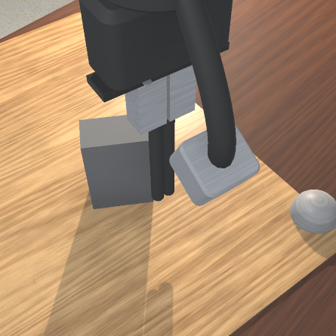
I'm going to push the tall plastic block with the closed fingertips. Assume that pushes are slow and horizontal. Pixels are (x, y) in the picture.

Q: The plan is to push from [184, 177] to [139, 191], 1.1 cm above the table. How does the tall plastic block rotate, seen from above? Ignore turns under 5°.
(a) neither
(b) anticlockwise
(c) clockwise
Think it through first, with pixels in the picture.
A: In the picture, it goes mostly left.
The center of mass is at [118, 163]. Projected to the push's height, it's at [121, 184].
The push's line passes below the center of mass.
Pushing left, below the center of mass, turns it clockwise.
Answer: c
